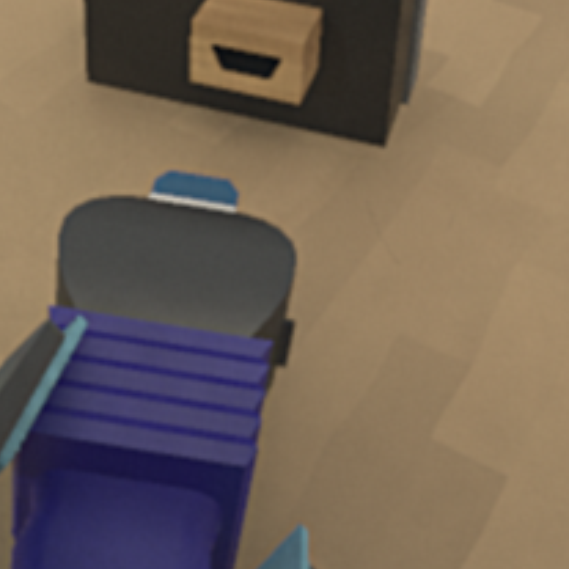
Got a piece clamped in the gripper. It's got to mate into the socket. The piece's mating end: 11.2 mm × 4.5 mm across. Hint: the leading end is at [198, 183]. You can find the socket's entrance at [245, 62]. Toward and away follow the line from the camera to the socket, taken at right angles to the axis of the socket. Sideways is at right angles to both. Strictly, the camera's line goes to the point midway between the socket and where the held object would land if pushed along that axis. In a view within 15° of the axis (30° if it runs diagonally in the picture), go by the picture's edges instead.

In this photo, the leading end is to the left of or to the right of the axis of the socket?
Right

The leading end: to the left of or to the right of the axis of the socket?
Right

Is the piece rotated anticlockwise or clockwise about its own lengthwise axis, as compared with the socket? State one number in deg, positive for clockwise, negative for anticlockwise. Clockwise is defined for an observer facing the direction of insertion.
5
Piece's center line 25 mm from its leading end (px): [164, 333]
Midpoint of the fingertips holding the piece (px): [137, 482]
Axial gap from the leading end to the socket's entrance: 27.6 mm
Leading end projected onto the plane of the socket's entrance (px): [260, 72]
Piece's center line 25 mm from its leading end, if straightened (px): [123, 318]
